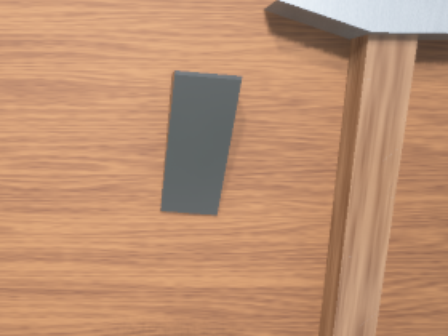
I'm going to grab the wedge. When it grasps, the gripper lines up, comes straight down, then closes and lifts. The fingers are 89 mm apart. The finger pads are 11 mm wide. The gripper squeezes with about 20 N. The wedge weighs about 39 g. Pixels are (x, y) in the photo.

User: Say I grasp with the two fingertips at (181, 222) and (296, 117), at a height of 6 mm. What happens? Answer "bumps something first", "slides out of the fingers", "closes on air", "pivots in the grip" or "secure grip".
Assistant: slides out of the fingers
